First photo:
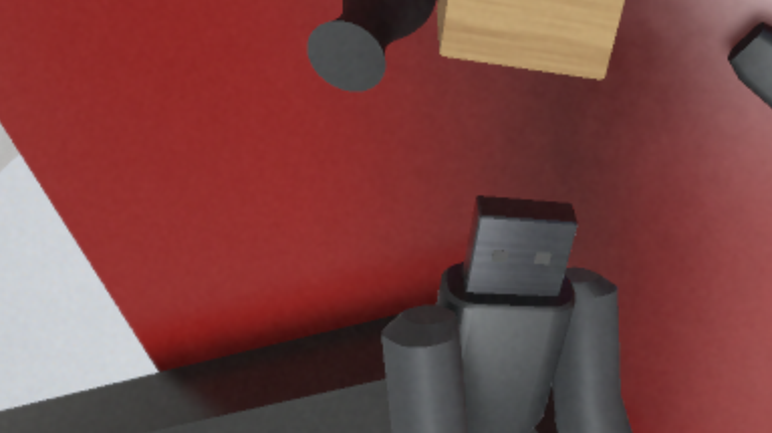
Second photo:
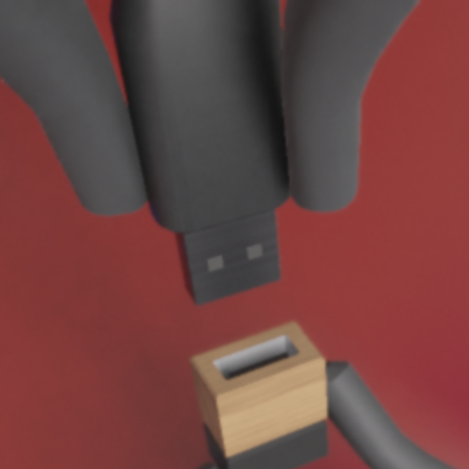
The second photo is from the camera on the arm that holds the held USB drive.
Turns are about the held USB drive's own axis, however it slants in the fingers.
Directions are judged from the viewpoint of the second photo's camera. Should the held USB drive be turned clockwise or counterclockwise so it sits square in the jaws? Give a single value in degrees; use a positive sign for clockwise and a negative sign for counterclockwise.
25
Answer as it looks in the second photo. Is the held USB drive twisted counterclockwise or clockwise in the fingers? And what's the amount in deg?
25° counterclockwise
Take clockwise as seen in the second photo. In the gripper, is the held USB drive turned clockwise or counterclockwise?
counterclockwise
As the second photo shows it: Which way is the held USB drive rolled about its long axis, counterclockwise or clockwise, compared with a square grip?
counterclockwise
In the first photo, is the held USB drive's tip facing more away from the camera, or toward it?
toward
